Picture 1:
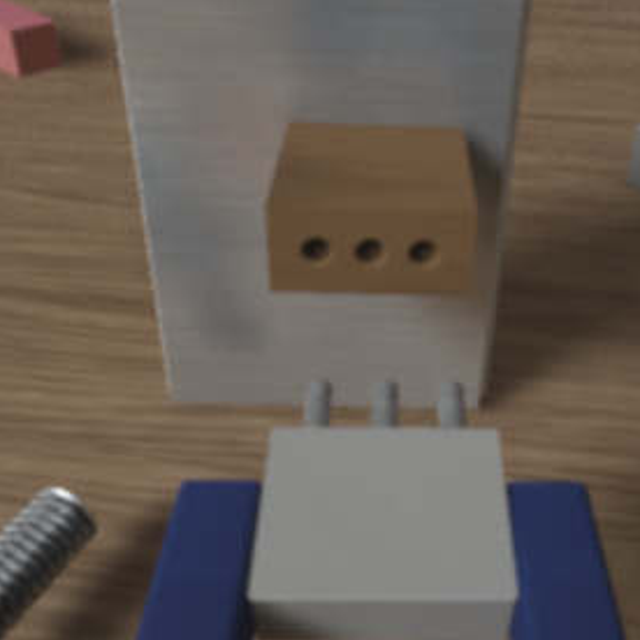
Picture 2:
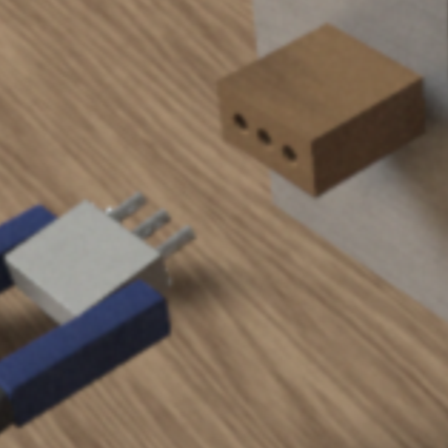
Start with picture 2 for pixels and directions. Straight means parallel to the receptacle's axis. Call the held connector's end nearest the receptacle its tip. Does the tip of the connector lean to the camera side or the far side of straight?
It leans to the camera side, by 5.2°.
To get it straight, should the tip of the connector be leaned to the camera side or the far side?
Lean it 5.2° to the far side.
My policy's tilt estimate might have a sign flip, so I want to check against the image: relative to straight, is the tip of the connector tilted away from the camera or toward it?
The tip is tilted toward the camera.
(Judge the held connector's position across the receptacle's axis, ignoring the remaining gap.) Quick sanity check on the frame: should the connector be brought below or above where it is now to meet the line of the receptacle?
Above
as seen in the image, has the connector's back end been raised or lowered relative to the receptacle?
it's been lowered.
